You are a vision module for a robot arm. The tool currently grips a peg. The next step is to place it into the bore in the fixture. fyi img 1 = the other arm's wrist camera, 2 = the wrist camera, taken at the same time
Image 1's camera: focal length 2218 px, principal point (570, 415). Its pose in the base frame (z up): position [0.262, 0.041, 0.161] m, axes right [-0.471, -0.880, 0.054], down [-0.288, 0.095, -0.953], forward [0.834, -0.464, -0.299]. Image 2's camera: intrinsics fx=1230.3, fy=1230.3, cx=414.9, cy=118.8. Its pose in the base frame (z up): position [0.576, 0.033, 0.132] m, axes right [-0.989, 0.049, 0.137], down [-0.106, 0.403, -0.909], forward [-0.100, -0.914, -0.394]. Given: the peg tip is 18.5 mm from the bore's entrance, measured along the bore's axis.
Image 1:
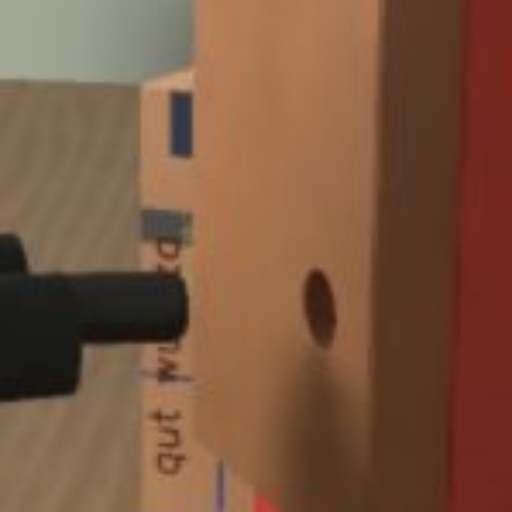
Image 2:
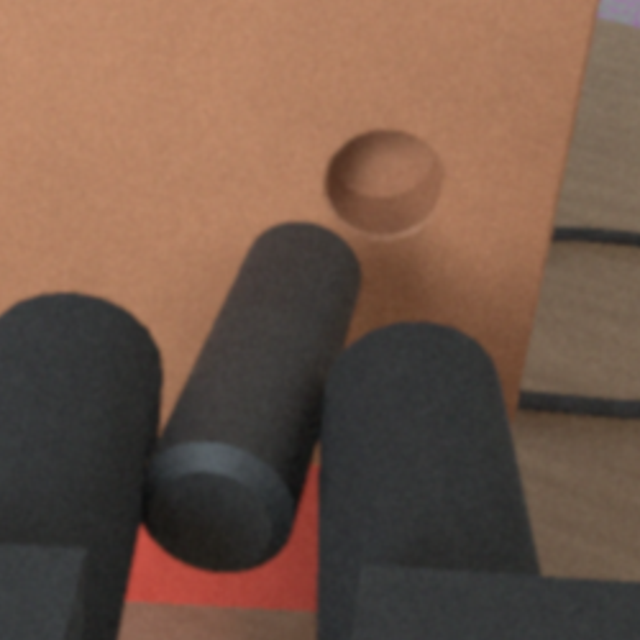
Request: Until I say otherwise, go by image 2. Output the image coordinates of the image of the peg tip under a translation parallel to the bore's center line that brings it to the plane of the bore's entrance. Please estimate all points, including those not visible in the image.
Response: (308, 177)
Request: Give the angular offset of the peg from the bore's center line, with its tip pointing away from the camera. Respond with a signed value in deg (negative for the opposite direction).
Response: 1.8
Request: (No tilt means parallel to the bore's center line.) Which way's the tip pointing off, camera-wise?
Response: Away from the camera.
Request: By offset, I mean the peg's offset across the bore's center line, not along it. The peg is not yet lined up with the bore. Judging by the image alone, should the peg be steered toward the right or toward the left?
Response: Toward the right
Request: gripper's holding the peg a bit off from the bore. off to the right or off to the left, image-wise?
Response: to the left
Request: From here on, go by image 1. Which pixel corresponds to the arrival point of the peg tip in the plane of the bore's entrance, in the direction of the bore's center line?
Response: (298, 297)
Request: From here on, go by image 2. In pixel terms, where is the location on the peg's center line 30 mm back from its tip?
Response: (226, 478)
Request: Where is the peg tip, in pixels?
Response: (305, 267)
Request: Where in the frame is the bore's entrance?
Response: (384, 185)
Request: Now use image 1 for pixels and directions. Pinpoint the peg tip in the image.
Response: (184, 306)
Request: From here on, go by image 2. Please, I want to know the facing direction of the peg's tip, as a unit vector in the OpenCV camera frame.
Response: [0.10, -0.37, 0.92]
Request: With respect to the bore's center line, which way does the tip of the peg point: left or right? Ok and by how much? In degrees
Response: Right, 9.4°
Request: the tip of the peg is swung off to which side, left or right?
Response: right
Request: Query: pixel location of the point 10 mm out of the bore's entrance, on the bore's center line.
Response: (388, 231)
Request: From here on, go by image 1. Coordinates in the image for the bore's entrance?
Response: (318, 311)
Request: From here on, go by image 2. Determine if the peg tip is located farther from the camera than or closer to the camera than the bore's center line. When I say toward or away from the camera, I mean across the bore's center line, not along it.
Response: Closer
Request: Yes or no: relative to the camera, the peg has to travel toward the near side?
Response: No
